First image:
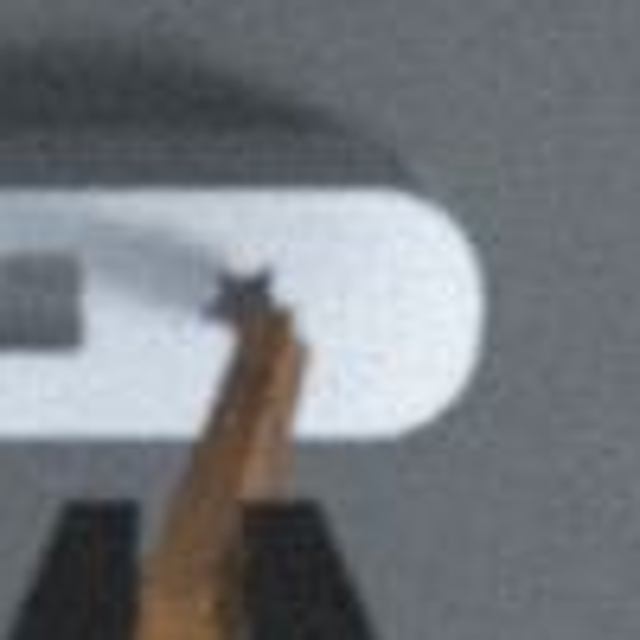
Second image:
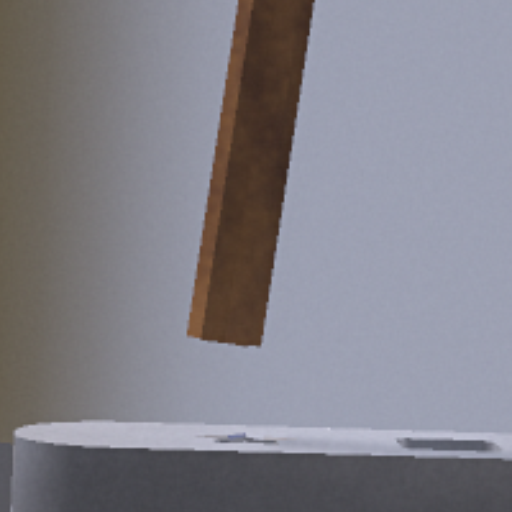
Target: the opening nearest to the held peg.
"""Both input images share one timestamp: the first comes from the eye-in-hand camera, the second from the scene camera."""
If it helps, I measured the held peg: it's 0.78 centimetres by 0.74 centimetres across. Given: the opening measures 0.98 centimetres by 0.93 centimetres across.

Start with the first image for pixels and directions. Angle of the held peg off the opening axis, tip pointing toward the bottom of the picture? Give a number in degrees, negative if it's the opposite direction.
0

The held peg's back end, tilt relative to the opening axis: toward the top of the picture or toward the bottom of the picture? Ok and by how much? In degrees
0°

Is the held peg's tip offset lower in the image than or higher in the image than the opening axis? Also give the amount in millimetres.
0.5 mm lower

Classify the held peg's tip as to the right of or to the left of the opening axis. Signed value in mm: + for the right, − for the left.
2.7

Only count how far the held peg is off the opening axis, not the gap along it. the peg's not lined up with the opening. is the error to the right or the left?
to the right

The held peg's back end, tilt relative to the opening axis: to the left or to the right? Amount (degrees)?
6° left

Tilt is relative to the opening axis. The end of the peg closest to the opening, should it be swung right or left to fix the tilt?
It should be swung left.
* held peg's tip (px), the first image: (274, 334)
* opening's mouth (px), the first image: (244, 305)
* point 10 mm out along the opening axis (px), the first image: (246, 329)
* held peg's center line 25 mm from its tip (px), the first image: (251, 404)
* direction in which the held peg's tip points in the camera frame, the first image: [0.11, -0.28, 0.95]
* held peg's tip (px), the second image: (224, 341)
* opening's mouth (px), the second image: (246, 438)
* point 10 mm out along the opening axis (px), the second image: (250, 342)
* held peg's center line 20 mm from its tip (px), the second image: (253, 151)
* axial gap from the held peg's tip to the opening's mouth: 9.9 mm
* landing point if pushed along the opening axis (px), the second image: (219, 437)
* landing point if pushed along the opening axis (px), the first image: (270, 310)

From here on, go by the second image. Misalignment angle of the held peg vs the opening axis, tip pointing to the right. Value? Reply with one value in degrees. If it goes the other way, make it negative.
-6

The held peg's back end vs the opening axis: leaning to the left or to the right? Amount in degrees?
6° right

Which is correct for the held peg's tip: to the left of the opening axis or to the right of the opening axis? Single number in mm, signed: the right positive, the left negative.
-2.7

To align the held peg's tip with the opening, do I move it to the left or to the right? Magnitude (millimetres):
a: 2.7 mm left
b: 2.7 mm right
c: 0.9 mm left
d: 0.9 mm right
b

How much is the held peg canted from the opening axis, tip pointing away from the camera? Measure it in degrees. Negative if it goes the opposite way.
0

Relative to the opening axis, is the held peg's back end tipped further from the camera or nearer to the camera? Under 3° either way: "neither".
neither
